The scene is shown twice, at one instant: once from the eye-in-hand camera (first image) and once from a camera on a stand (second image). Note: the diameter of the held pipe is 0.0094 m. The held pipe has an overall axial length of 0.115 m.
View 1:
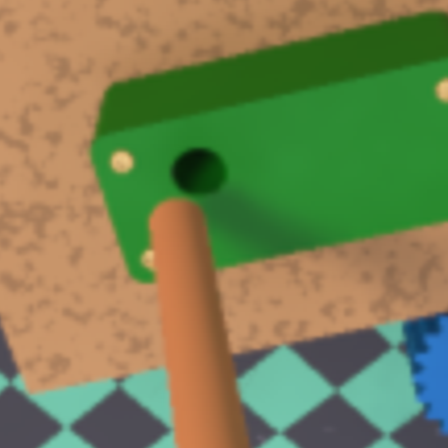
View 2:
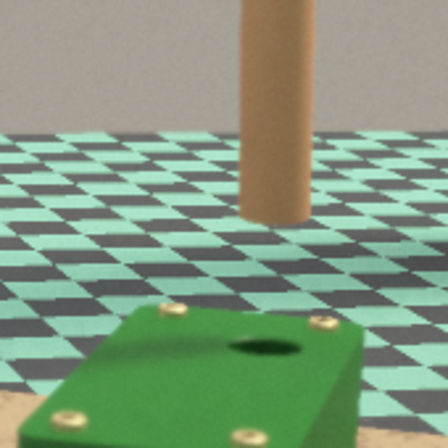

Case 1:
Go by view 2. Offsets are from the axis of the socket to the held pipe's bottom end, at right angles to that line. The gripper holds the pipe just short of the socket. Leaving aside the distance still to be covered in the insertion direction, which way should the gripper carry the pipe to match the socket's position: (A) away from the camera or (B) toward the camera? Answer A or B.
B

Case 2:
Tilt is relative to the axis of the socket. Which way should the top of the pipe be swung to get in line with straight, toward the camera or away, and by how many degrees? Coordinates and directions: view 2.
Away from the camera, 6°

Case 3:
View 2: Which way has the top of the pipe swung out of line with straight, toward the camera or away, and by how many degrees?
Toward the camera, 6°

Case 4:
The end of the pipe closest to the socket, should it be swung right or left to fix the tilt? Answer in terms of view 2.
It should be swung left.

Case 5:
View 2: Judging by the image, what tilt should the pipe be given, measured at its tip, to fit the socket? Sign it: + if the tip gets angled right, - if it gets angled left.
-2°

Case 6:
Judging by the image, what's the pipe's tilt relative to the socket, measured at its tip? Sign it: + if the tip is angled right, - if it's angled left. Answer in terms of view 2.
2°
